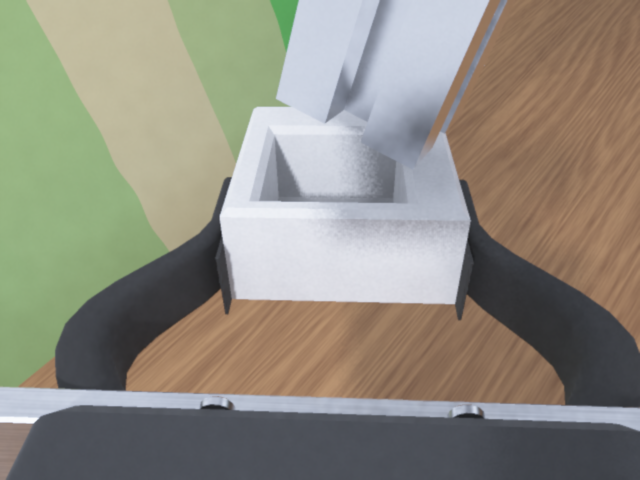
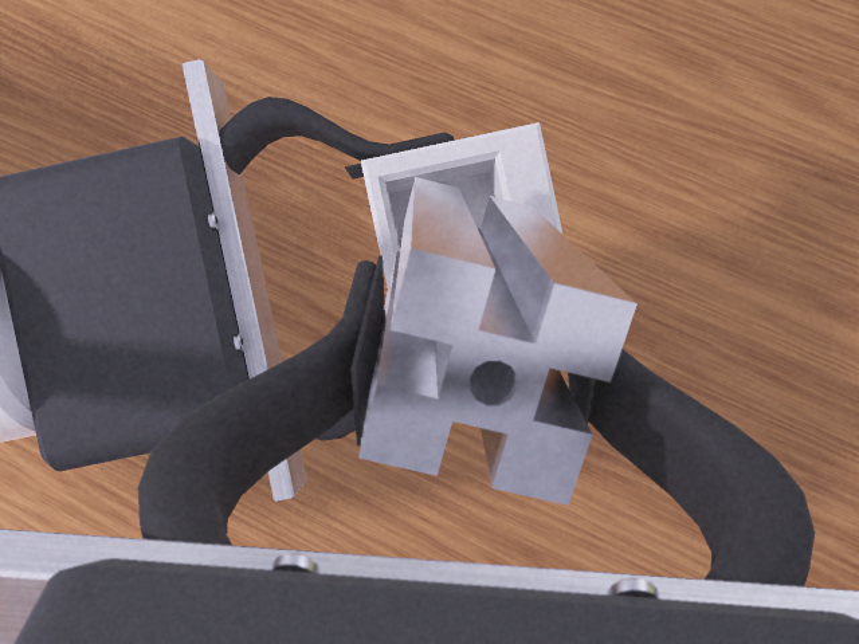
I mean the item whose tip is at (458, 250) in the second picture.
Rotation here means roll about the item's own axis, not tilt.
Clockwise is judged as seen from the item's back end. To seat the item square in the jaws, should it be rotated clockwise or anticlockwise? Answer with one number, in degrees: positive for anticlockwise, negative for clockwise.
12
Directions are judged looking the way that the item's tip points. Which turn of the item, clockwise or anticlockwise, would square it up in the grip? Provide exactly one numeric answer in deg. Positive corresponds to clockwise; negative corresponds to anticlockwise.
-12
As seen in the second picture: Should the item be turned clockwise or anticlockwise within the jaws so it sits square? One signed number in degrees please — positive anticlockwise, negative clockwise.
12
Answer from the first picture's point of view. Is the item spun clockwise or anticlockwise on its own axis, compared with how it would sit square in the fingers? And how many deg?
12 deg clockwise
